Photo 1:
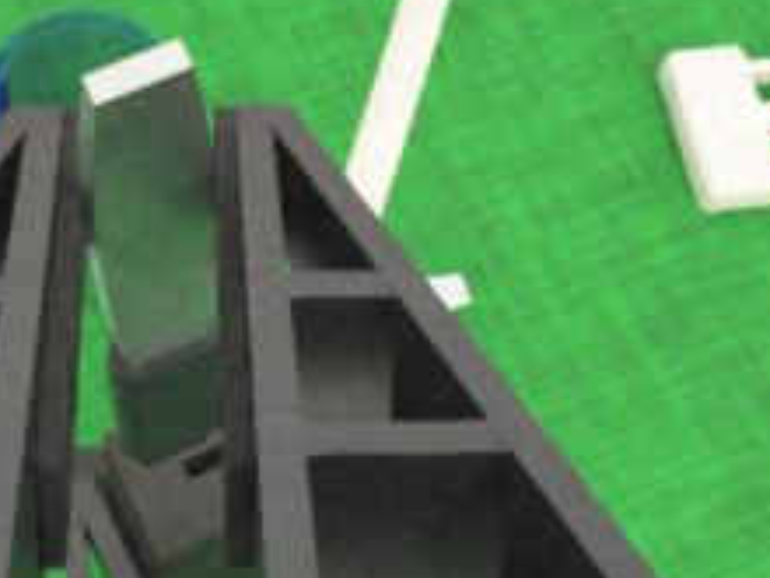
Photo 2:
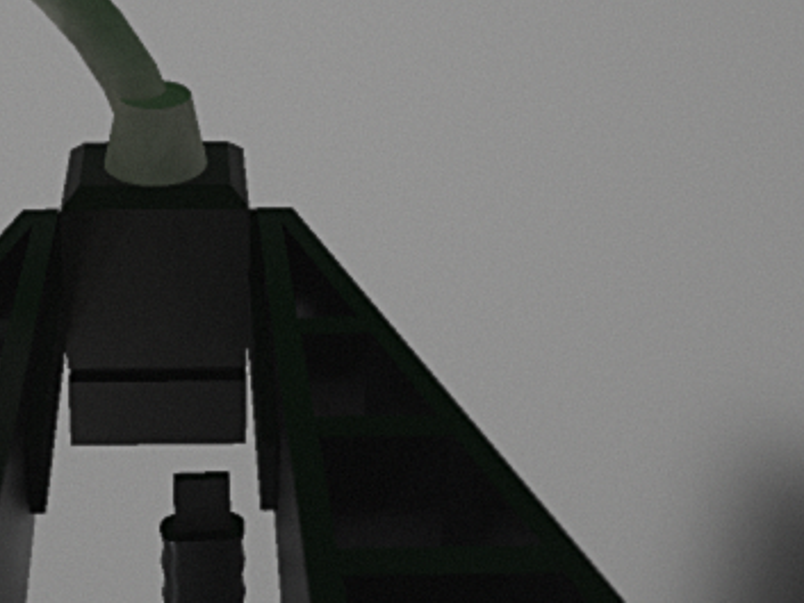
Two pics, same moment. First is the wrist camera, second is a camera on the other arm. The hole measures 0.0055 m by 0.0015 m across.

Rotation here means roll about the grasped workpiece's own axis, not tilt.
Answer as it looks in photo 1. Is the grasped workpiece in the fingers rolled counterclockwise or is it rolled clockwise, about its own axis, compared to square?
Counterclockwise

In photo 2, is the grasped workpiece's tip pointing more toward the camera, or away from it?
Toward

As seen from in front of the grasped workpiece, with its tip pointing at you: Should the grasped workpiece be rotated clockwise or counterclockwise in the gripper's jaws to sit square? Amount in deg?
23 degrees counterclockwise
